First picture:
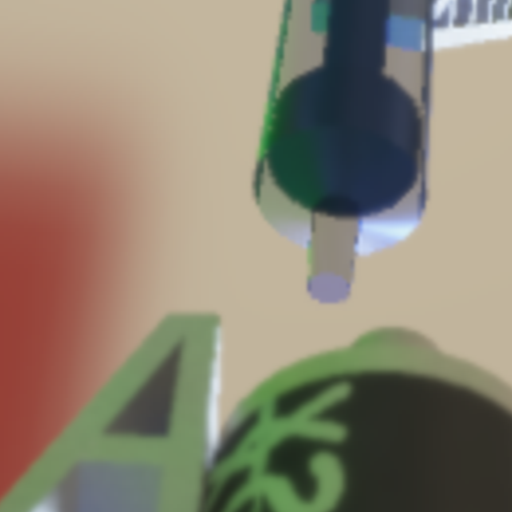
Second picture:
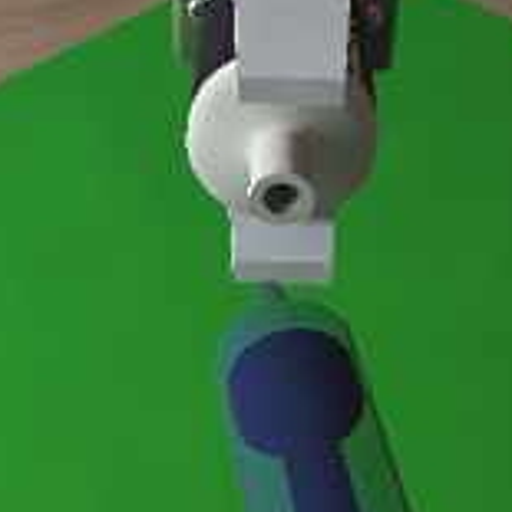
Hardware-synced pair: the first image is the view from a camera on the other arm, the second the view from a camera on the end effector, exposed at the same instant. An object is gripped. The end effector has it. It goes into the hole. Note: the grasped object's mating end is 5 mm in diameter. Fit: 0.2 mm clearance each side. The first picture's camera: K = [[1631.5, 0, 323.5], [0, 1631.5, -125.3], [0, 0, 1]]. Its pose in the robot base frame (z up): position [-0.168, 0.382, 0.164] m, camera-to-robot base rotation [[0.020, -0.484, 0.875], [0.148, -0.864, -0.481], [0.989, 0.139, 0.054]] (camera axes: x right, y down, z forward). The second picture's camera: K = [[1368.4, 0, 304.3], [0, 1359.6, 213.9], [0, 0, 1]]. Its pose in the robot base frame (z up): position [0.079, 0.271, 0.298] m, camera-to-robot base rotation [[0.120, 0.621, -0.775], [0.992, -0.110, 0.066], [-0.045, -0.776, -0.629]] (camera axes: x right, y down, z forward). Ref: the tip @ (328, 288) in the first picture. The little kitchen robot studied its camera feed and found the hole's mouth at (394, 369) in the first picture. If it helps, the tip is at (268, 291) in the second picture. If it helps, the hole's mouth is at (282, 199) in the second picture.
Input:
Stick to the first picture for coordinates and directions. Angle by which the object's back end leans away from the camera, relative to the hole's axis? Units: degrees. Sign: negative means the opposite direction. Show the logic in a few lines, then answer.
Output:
Tip at (328, 288)
30 mm back along its center line: (351, 80)
If it were straight, that would be at (347, 121)
The difference has a component of 43.1 px nearer to the camera
At about 8.05 px/mm, that's 43.1 / 8.05 = 5.4 mm
Its back end leans asin(5.4 / 30) = 10° that way, so its tip points further from the camera
Answer: -10
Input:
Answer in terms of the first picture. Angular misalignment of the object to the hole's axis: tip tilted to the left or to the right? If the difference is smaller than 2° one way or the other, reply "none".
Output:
none
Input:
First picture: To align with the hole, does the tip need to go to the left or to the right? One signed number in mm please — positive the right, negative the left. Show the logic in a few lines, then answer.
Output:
Tip at (328, 288), hole at (394, 369)
Gap along the axis ≈ 12.3 mm
Pushed straight in, it lands at (319, 376)
Its miss has a component of 74.5 px to the left
Scale that way ≈ 11.77 px/mm
Offset = 74.5 / 11.77 = 6.3 mm
Answer: +6.3
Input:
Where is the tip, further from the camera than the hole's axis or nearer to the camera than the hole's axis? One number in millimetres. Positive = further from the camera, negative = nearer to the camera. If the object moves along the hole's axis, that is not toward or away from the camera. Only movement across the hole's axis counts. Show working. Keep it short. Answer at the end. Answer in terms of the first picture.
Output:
The first picture: tip at (328, 288), hole at (394, 369)
The second picture: tip at (268, 291), hole at (282, 199)
Let g be the gap along the axis, d the offset away from the first picture's camera, and s the offset to the right in the first picture
s ≈ -6.3 mm
In the first picture it looks 6.8 mm out along the axis: 0.63 g - 0.78 d - 0.03 s = 6.8
In the second picture it looks -1.7 mm across the axis (right is positive): -1.0 d + 0.03 s = -1.7
Solving: g = 12.4 mm, d = 1.5 mm
Answer: +1.5
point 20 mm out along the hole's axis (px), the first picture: (400, 233)
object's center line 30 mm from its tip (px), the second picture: (311, 452)
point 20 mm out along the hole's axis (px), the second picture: (281, 289)
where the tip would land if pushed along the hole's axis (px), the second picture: (269, 236)
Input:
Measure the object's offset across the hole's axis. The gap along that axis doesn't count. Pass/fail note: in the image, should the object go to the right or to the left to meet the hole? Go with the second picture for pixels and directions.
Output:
To the right
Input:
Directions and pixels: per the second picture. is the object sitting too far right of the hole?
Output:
no
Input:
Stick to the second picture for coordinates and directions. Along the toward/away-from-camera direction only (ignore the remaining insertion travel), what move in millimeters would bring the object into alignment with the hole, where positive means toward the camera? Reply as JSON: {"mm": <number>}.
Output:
{"mm": 6.3}
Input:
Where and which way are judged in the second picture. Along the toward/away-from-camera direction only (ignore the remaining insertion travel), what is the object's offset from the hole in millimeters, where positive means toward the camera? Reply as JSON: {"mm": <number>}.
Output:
{"mm": -6.3}
